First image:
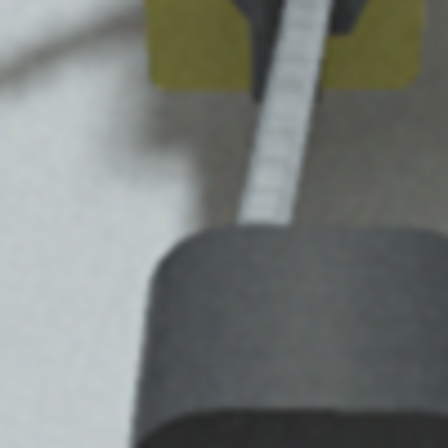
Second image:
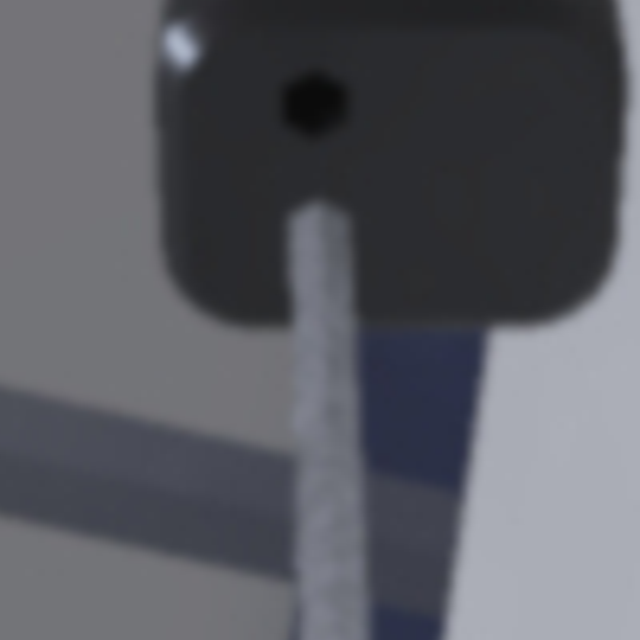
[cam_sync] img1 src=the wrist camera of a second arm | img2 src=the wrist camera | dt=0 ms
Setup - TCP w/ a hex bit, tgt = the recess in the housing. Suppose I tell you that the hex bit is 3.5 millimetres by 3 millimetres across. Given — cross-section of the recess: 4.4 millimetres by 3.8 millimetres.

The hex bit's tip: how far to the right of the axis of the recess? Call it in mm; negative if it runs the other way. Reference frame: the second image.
0
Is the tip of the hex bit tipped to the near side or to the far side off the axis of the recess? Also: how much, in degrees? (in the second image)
4 deg to the near side
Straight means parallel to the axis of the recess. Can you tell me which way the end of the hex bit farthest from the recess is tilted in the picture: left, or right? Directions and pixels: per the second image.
Right
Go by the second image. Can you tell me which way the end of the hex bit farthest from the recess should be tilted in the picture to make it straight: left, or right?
Left
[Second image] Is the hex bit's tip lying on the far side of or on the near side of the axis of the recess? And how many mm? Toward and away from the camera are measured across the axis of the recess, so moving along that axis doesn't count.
1 mm to the far side
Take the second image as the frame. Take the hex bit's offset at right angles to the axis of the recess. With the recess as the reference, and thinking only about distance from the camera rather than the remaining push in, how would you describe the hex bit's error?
Further from the camera than the target
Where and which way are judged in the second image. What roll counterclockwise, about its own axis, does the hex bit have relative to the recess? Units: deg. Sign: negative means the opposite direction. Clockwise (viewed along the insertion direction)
0
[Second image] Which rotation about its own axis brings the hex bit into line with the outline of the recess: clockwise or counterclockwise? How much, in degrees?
0 deg
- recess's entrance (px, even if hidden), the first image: (244, 335)
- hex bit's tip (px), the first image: (259, 240)
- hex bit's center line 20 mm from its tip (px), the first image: (287, 106)
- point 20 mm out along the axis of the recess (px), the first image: (253, 175)
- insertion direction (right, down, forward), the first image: [-0.01, 0.65, -0.76]
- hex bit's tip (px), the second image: (320, 227)
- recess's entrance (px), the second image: (314, 105)
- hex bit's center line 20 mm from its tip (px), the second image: (328, 471)
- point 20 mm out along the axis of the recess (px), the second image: (311, 298)
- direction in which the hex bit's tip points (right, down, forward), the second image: [-0.02, -0.72, 0.69]
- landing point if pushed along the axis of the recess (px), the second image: (321, 115)
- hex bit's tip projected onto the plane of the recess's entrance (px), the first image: (254, 340)
